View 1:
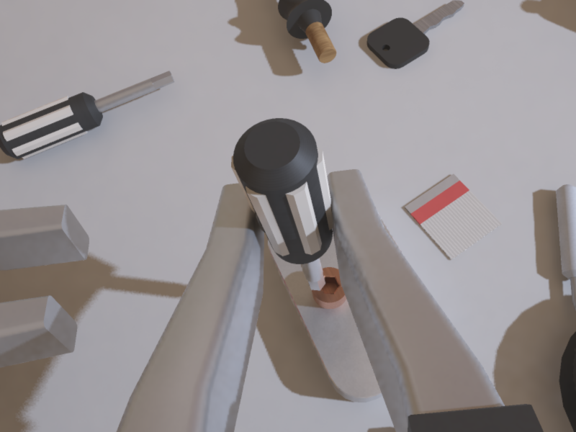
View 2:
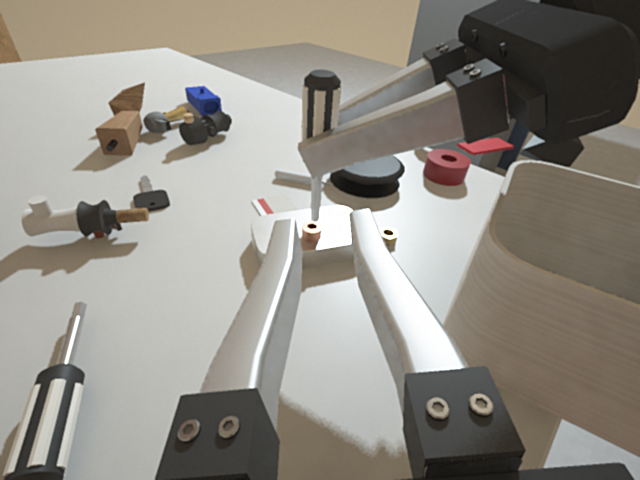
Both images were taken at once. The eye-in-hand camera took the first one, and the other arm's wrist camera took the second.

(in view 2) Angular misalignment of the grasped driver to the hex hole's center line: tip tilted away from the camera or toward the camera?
away

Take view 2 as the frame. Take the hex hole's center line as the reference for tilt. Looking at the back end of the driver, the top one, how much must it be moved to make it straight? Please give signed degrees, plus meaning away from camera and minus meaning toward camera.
+3°

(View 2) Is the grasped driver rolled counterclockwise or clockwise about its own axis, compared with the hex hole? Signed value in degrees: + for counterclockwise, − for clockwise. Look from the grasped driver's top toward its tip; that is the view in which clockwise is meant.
-3

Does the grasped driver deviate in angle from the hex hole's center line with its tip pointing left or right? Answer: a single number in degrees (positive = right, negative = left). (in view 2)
1

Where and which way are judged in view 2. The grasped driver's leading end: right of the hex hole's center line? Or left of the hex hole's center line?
right

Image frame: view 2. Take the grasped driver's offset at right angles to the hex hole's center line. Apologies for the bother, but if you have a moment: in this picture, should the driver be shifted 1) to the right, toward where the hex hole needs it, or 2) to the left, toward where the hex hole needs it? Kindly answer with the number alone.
2

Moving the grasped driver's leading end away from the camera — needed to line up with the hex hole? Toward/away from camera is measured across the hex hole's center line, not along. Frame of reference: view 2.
yes

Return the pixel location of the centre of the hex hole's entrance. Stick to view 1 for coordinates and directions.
[329, 284]

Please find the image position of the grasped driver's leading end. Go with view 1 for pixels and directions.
[316, 282]

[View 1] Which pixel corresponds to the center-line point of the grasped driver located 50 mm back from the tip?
[296, 221]

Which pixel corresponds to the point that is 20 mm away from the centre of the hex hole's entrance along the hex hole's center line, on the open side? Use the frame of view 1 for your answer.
[327, 265]

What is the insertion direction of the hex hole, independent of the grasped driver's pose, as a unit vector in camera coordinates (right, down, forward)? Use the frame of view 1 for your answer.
[0.10, 0.43, 0.90]

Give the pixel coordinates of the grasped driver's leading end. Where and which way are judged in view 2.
[315, 219]

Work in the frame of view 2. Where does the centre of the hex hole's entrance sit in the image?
[312, 226]

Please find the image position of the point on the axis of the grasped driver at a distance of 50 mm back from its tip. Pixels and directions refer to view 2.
[318, 145]

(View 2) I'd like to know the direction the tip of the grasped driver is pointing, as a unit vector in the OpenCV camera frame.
[-0.05, 0.74, 0.67]

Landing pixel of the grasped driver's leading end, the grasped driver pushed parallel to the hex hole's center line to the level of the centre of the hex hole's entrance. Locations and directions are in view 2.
[314, 230]

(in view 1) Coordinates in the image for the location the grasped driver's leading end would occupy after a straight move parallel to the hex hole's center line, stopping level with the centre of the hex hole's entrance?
[317, 290]
